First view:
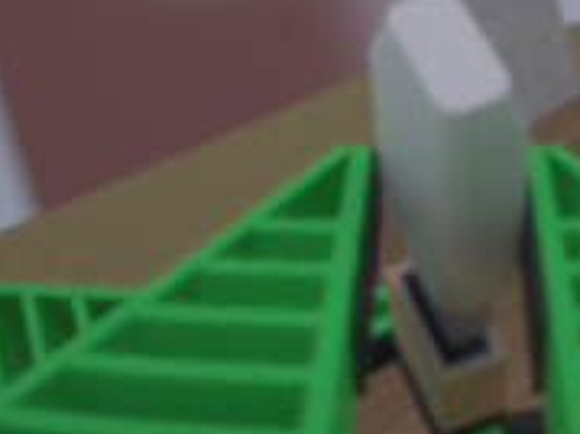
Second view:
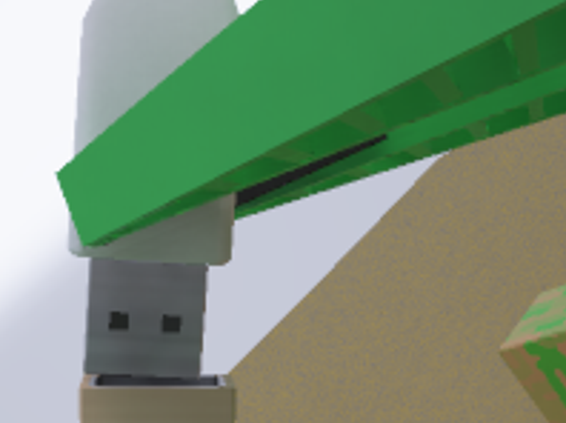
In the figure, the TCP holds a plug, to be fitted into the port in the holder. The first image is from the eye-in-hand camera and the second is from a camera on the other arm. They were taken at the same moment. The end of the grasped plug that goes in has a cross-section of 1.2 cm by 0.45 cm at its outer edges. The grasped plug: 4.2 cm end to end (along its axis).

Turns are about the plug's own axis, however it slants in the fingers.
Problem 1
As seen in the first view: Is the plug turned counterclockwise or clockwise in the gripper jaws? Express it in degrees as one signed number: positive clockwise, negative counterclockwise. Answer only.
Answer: -25.1
